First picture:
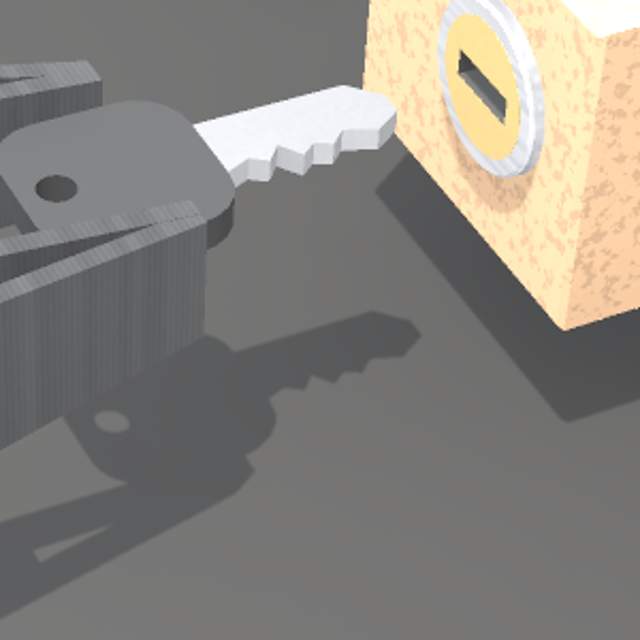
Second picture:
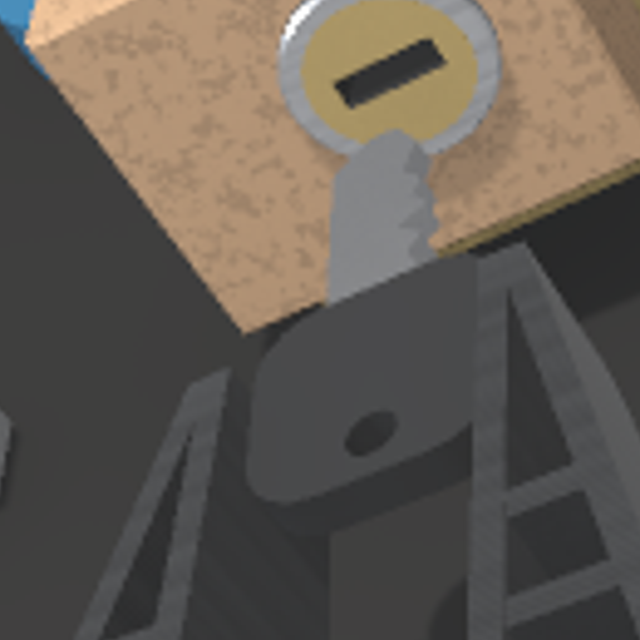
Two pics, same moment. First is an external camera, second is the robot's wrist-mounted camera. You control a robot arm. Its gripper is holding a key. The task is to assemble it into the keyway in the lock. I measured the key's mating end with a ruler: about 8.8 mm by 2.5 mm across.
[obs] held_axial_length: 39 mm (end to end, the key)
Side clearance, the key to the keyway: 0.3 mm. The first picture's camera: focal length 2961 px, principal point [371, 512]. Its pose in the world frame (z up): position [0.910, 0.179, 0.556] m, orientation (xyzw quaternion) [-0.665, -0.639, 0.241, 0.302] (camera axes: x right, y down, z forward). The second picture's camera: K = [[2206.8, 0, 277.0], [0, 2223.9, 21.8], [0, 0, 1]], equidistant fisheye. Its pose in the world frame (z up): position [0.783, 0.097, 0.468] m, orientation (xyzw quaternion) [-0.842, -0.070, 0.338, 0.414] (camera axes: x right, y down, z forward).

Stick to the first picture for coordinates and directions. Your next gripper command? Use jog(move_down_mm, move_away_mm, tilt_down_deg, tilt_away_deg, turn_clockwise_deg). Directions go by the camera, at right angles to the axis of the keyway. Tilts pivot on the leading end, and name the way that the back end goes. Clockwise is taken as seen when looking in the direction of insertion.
jog(-0.1, -0.1, 0, 0, 0)
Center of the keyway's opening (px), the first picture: [482, 87]
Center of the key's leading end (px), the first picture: [390, 113]
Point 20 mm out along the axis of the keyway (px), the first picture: [303, 136]
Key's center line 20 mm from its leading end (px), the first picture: [205, 163]
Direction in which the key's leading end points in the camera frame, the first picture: [0.88, -0.29, 0.37]
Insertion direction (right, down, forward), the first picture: [0.88, -0.29, 0.38]
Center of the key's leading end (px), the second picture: [389, 145]
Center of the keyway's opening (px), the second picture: [389, 73]
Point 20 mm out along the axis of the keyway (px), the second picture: [388, 217]
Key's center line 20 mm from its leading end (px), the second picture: [386, 305]
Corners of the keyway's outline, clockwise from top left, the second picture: [331, 82], [429, 35], [447, 64], [350, 110]
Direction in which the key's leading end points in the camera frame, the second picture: [0.05, -0.53, 0.85]
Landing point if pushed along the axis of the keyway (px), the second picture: [390, 74]
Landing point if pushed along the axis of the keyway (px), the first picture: [482, 87]
